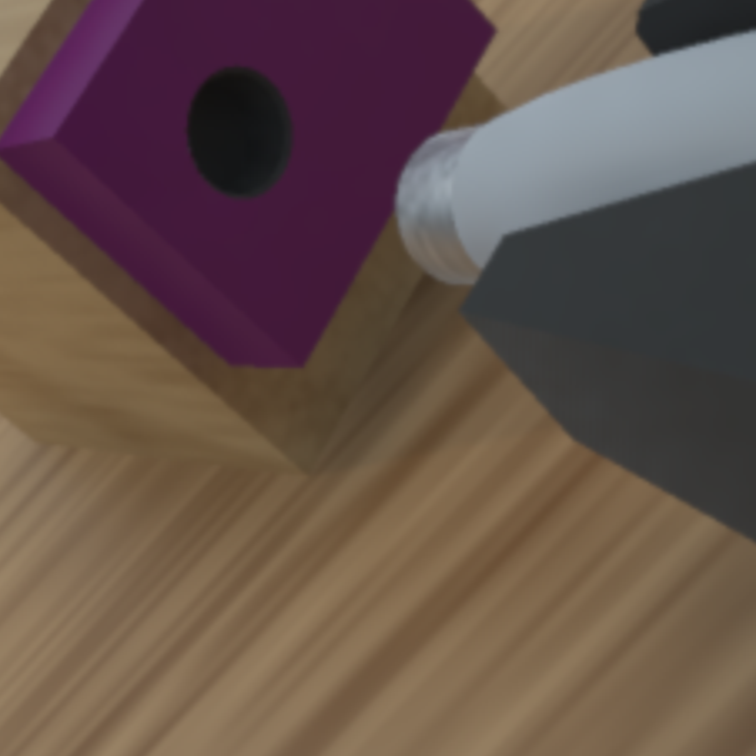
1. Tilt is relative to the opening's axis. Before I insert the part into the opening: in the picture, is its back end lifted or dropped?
Lifted
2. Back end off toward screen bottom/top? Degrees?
Toward screen top, 1.5°
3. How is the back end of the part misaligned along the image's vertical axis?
Tilted up
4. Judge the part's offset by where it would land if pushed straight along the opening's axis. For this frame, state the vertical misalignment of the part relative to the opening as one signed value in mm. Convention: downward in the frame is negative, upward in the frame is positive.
-7 mm
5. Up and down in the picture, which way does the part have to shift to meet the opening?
Up
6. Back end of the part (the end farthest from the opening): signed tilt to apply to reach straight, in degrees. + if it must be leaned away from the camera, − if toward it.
2.8°
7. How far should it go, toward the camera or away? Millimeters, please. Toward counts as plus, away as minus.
-7 mm
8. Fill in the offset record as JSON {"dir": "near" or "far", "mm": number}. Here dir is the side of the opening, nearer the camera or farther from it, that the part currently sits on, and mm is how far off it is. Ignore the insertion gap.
{"dir": "near", "mm": 7}
